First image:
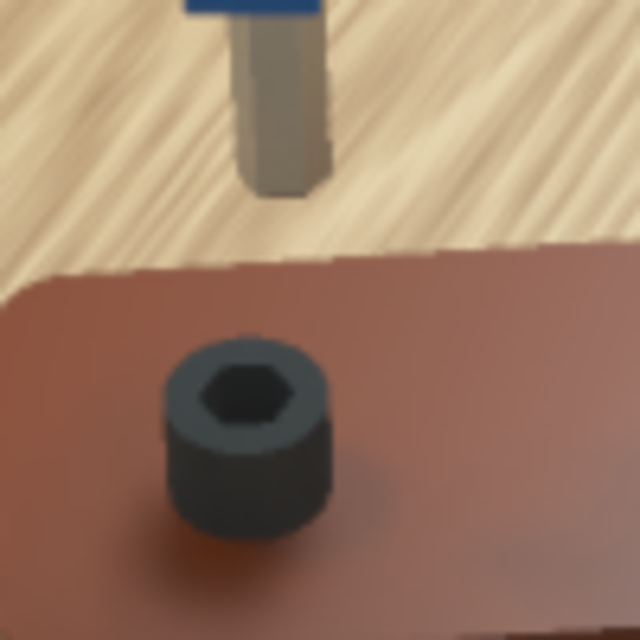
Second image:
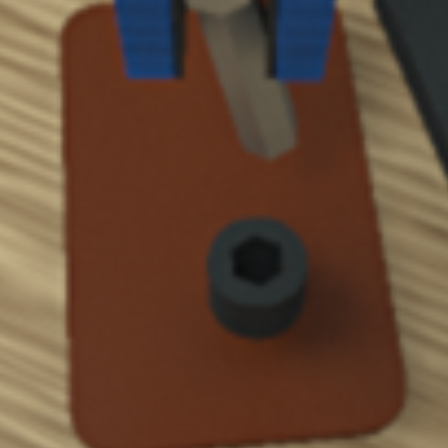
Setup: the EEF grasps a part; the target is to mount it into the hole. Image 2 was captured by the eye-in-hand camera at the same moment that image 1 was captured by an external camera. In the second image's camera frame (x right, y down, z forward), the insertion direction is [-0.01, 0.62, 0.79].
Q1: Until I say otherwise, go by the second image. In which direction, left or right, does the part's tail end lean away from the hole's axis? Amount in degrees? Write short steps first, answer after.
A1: Leading end at [270, 136]
20 mm back along its center line: [241, 42]
If it were straight, that would be at [274, 38]
The difference has a component of 33.3 px left
At about 8.89 px/mm, that's 33.3 / 8.89 = 3.7 mm
Its tail end leans asin(3.7 / 20) = 11° that way, so its leading end points right
So: 11° left
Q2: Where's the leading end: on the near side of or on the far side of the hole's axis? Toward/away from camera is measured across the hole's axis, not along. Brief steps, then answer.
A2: The second image: leading end at [270, 136], hole at [257, 260]
The first image: leading end at [284, 179], hole at [246, 394]
Let g be the gap along the axis, d the offset away from the second image's camera, and s the offset to the right in the second image
s ≈ 1.1 mm
In the second image it looks 15.2 mm out along the axis: 0.48 g + 0.88 d - 0.01 s = 15.2
In the first image it looks 16.5 mm out along the axis: 0.72 g - 0.08 d - 0.69 s = 16.5
Solving: g = 24.4 mm, d = 4.0 mm
So: far side
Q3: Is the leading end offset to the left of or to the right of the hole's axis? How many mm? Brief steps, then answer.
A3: Leading end at [270, 136], hole at [257, 260]
Gap along the axis ≈ 24.5 mm
Pushed straight in, it lands at [266, 235]
Its miss has a component of 8.1 px right
Scale that way ≈ 7.37 px/mm
Offset = 8.1 / 7.37 = 1.1 mm
So: 1.1 mm right
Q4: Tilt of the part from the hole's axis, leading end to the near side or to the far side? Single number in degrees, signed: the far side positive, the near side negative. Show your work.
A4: Leading end at [270, 136]
20 mm back along its center line: [241, 42]
If it were straight, that would be at [274, 38]
The difference has a component of 3.9 px to the near side
At about 7.1 px/mm, that's 3.9 / 7.1 = 0.5 mm
Its tail end leans asin(0.5 / 20) = 1° that way, so its leading end points to the far side
So: 1
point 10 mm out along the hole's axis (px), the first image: [241, 304]
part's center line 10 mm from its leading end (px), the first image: [279, 68]
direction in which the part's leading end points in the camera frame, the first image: [0.03, 0.87, 0.49]
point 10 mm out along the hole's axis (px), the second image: [258, 223]
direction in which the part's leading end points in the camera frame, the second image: [0.17, 0.59, 0.79]
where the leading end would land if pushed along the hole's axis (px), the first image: [293, 406]
